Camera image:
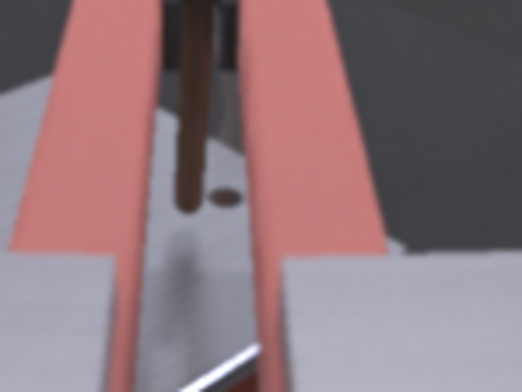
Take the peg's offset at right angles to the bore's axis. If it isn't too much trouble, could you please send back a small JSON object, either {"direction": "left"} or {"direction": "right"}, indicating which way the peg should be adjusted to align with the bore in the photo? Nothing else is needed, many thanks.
{"direction": "right"}

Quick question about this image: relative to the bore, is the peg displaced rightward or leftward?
It's displaced leftward.

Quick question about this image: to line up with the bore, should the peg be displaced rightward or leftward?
It should be displaced rightward.

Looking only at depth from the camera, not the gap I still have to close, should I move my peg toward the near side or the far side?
Toward the far side.

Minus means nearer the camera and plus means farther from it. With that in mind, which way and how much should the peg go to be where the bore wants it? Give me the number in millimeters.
+9.7 mm

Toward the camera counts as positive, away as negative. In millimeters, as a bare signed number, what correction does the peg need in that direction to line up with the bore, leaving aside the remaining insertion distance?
-9.7
